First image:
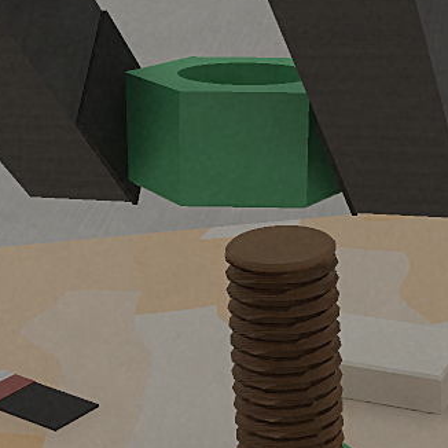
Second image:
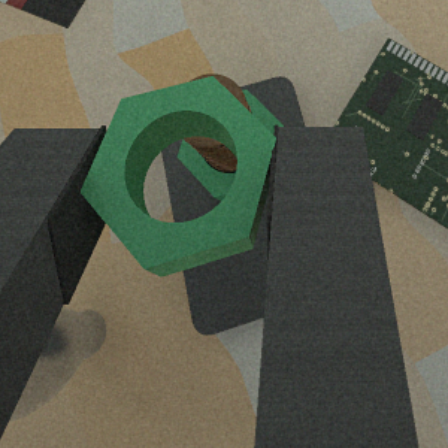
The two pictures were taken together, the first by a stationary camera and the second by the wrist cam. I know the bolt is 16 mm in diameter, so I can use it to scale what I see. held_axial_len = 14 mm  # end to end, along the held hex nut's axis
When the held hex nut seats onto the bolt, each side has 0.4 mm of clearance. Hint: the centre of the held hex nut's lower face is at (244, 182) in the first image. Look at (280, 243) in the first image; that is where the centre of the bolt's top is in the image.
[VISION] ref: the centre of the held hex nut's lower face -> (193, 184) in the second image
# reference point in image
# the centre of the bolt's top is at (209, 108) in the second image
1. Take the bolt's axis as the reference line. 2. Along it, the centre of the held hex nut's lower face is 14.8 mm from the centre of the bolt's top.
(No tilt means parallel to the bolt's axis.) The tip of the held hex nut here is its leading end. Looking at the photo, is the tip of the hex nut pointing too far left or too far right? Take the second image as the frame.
It's pointing too far left.
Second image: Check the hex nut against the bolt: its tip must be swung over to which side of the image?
Right
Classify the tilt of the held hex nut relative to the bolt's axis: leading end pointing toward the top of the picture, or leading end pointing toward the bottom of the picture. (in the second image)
down
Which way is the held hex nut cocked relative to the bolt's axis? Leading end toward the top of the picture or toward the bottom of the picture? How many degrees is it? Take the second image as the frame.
7° down
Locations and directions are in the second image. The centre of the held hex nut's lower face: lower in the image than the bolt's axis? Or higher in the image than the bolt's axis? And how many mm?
16.5 mm lower
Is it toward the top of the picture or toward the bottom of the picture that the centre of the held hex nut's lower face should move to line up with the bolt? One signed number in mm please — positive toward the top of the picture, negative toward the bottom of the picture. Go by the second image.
16.5
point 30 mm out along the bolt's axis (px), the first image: (269, 29)
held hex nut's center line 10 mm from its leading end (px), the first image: (245, 102)
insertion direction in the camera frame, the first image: [0.07, 0.91, 0.40]
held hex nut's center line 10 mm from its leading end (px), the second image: (184, 169)
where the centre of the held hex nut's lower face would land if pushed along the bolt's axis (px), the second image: (207, 192)
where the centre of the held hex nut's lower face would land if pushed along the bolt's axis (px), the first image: (251, 291)
